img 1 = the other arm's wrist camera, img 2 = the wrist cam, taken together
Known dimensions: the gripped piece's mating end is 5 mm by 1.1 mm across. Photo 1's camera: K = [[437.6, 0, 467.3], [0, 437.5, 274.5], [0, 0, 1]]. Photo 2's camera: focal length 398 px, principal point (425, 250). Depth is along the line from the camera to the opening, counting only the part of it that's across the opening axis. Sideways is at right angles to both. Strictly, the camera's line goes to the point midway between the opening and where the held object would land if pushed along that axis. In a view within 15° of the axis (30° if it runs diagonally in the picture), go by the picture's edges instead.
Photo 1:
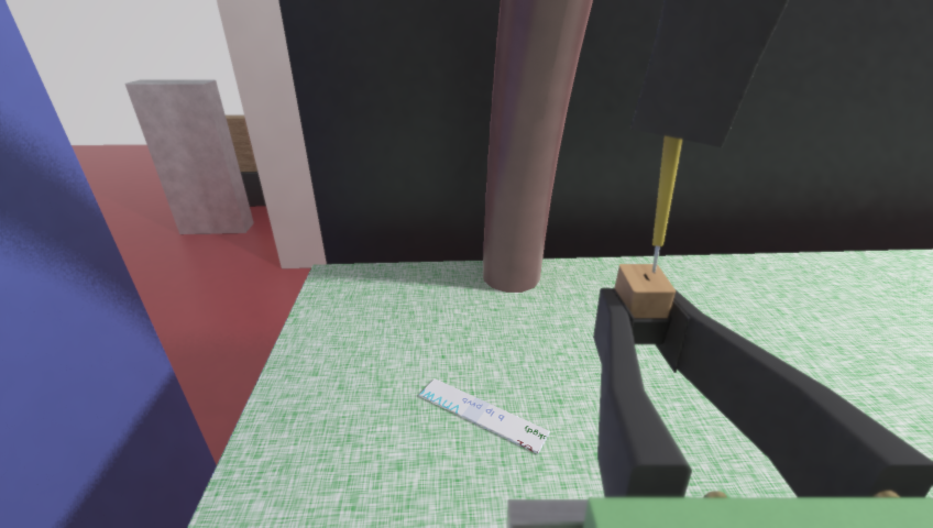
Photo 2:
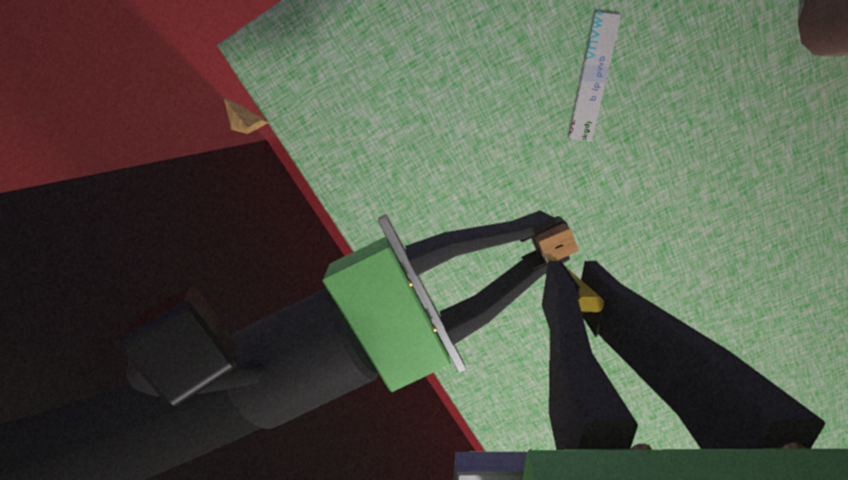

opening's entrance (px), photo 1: (646, 277)
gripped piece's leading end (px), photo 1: (654, 269)
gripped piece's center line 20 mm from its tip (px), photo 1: (661, 217)
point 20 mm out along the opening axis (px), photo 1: (659, 229)
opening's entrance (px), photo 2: (559, 246)
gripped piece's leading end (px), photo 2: (547, 254)
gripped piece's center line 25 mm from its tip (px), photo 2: (558, 267)
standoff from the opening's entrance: 8.6 mm
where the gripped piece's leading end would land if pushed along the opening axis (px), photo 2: (543, 249)
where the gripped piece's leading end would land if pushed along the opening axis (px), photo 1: (648, 290)
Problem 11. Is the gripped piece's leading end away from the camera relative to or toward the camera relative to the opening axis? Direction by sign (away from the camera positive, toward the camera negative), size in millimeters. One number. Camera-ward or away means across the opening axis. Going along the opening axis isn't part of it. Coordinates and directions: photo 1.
-8.6
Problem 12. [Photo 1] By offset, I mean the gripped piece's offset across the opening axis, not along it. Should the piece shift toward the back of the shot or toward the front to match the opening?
Toward the back
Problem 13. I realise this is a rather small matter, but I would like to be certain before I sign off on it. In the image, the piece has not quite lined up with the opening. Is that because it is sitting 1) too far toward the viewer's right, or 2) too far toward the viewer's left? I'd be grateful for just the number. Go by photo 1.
1
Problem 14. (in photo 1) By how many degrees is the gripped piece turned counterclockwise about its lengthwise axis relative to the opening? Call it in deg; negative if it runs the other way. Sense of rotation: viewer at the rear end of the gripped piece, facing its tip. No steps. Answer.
-26
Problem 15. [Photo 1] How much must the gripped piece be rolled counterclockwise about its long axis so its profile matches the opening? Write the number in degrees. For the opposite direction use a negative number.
26
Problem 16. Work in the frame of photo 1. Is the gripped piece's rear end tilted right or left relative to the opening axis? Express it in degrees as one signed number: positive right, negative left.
-5
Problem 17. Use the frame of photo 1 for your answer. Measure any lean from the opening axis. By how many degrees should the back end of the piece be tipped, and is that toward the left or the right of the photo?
5°, toward the right.
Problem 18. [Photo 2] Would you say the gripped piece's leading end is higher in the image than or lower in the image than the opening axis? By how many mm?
1.8 mm lower
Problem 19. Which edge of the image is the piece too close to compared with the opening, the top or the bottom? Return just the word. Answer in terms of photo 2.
bottom
